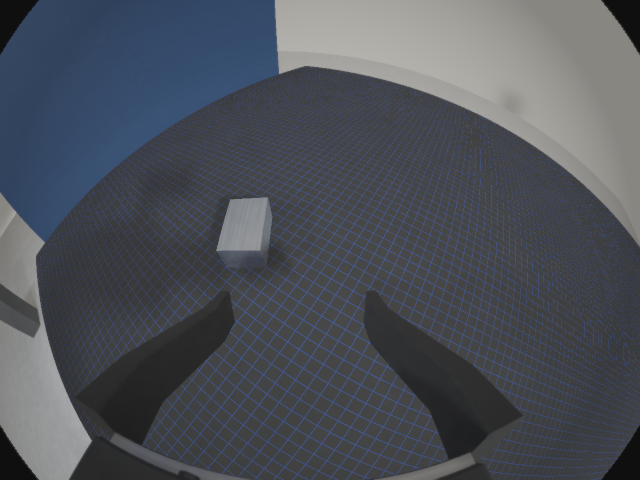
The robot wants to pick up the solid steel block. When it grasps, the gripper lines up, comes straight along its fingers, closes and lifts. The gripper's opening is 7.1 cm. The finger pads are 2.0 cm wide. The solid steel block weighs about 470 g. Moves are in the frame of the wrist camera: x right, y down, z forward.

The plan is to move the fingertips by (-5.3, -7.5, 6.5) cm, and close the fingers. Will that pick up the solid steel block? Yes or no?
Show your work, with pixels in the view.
Open fingertips: (204, 195) and (283, 190)
Their height above the table: 4.8 cm
Way in: clear.
Between the pads: nothing. They close 1.7 cm to the side of it.
Answer: No
